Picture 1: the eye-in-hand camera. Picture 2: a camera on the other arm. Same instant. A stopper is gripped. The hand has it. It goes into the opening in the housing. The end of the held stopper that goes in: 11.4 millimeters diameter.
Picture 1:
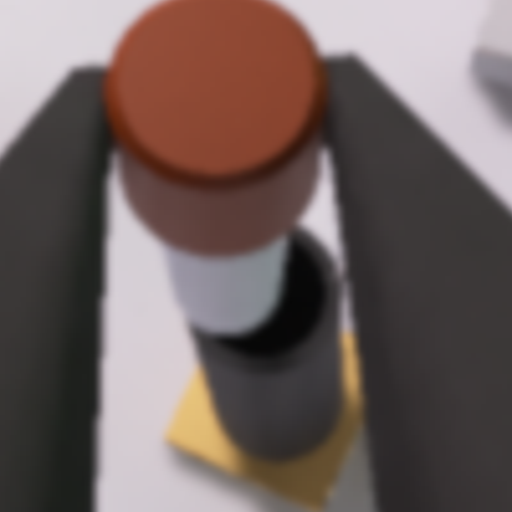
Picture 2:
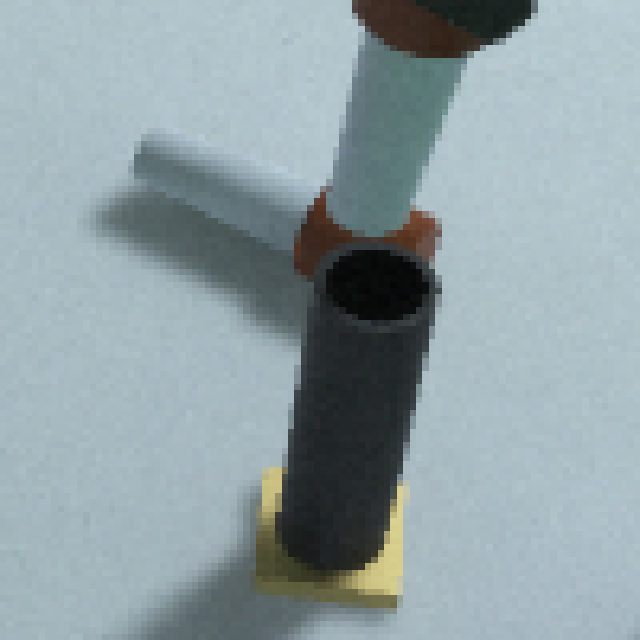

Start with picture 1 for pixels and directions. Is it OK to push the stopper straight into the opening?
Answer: Not yet. Swing the stopper's upper end 4° down in the image, pivoting on its leading end. Shift the stopper 3 mm right and 1 mm up in the image. Then push it straight in.
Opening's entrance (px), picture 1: (262, 293)
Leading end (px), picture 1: (225, 281)
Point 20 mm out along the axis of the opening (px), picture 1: (254, 240)
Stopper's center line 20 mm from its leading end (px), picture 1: (221, 205)
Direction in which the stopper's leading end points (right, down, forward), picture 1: [-0.02, 0.45, 0.89]
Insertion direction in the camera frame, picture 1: [0.02, 0.38, 0.92]
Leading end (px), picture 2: (366, 206)
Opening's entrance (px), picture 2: (376, 285)
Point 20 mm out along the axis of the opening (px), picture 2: (398, 165)
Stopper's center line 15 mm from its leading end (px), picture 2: (394, 113)
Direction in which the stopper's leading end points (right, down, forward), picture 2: [-0.01, 0.65, 0.76]
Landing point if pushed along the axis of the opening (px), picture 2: (355, 270)
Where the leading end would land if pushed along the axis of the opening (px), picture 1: (231, 309)
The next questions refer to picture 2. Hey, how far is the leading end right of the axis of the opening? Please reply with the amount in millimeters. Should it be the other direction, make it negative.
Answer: -3
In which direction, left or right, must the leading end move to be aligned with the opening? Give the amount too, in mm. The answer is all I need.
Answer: Right, 3 mm
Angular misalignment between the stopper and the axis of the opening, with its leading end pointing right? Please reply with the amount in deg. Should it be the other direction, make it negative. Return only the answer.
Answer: -5
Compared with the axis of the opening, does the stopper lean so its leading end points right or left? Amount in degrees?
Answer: Left, 5°
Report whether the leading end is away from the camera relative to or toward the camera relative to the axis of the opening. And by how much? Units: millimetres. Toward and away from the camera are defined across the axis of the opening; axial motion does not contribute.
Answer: Away, 2 mm
